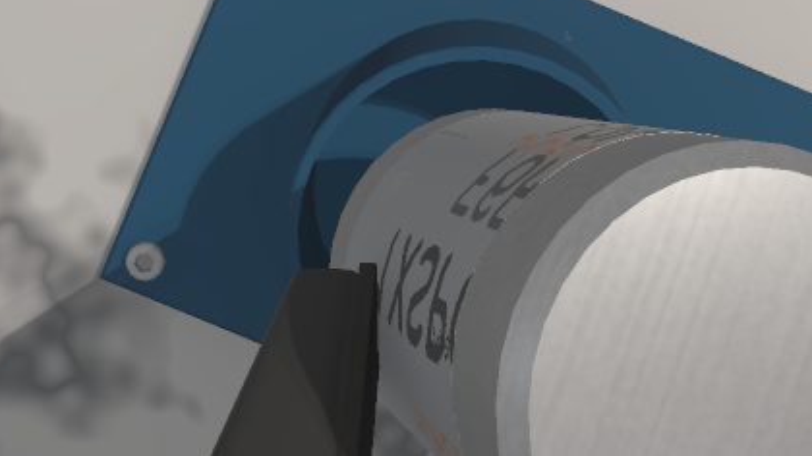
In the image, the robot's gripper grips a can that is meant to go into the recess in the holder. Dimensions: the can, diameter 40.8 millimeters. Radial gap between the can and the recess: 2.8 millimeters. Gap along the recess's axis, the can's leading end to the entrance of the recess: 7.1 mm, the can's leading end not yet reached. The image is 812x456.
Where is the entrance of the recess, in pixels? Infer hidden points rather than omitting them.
[475, 236]
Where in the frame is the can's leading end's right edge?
[622, 253]
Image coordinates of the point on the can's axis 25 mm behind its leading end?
[547, 301]
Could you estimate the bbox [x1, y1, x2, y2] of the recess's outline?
[298, 60, 653, 410]
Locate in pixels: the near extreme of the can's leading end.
[469, 125]
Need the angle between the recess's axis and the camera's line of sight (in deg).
15
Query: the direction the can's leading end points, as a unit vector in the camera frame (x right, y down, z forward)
[-0.25, 0.07, 0.97]
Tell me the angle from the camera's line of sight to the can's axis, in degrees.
17
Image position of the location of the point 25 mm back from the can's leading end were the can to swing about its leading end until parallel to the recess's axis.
[492, 335]
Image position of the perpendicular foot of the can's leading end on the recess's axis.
[477, 251]
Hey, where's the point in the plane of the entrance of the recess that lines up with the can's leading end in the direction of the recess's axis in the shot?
[484, 255]
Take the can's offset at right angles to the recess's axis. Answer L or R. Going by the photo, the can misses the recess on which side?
R
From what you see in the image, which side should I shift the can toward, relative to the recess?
The left
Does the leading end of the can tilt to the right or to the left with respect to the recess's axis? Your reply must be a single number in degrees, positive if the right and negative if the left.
-15
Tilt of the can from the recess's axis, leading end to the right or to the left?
left
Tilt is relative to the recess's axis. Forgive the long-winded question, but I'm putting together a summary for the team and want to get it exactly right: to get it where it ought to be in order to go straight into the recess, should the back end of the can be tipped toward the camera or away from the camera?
Away
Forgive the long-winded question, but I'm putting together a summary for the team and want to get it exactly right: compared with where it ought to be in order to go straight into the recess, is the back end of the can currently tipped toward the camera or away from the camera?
Toward
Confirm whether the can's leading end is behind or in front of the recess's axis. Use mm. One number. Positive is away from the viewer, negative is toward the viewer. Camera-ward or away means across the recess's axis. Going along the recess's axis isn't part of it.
3
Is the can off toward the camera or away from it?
away
